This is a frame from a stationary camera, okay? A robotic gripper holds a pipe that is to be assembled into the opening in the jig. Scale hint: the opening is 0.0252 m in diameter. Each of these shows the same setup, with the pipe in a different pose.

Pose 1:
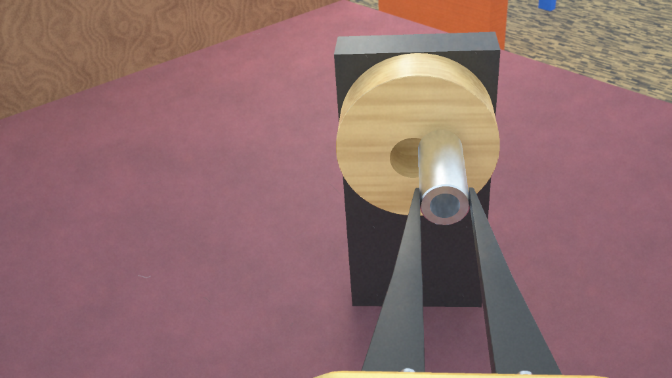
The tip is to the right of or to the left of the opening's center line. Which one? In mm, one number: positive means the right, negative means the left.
14.2
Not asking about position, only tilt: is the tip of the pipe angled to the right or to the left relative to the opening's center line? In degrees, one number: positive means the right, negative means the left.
0
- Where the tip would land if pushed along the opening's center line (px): [439, 143]

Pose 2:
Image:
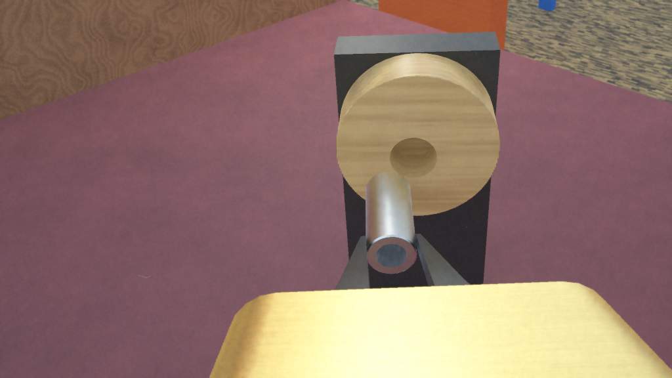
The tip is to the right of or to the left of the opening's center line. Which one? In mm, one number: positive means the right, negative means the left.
-13.0
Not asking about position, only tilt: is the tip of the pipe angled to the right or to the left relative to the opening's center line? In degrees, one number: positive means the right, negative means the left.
-3
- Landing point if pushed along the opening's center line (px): [389, 164]

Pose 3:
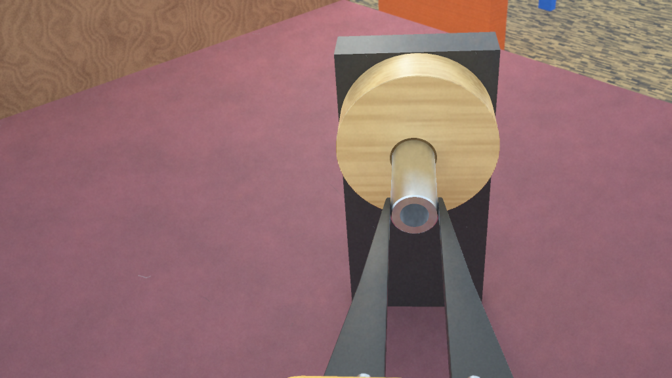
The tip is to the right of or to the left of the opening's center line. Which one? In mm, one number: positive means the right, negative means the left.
0.0
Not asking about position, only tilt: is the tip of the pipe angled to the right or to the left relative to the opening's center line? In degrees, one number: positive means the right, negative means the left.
0
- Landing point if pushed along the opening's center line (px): [413, 158]

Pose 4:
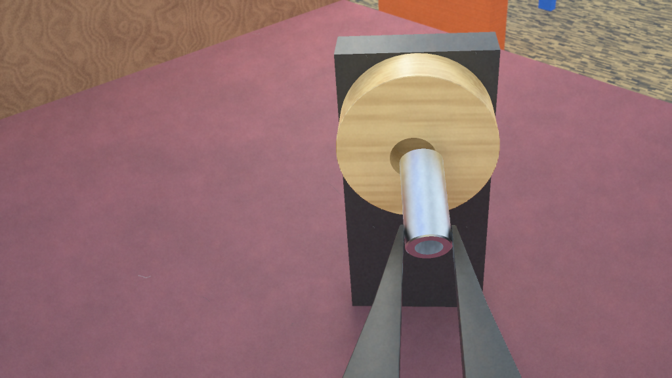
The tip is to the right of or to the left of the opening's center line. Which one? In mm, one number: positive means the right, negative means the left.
4.1
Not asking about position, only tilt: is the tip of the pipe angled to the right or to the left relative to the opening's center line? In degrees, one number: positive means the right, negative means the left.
-3
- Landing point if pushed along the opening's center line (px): [420, 154]

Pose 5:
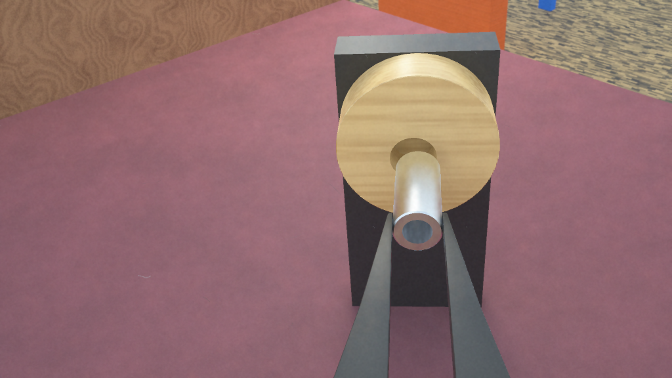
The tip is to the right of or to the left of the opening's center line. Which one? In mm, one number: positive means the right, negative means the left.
2.2
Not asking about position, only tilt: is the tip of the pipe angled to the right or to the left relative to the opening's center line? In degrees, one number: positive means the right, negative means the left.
1
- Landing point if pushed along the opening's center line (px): [417, 154]

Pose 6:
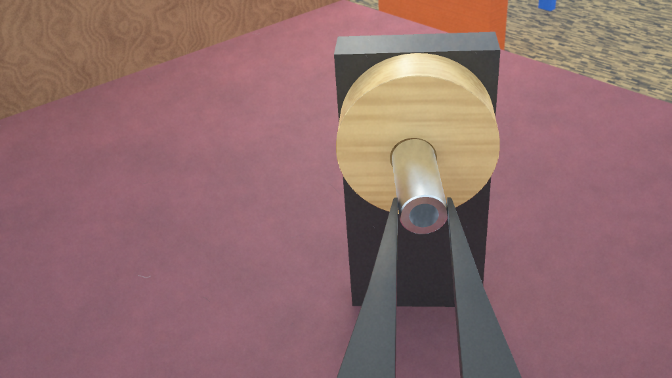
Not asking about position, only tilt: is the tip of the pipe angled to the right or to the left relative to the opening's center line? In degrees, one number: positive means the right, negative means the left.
-5
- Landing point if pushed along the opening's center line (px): [413, 153]

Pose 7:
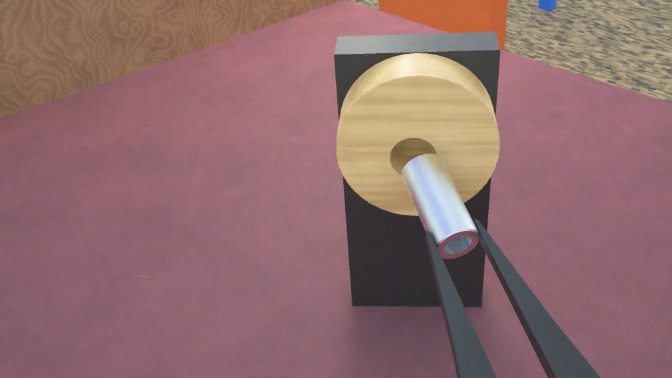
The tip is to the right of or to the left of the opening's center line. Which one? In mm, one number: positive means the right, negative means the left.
4.4
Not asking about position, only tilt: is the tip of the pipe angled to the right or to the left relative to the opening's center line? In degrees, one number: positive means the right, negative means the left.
-18
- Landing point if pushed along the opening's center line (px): [421, 162]
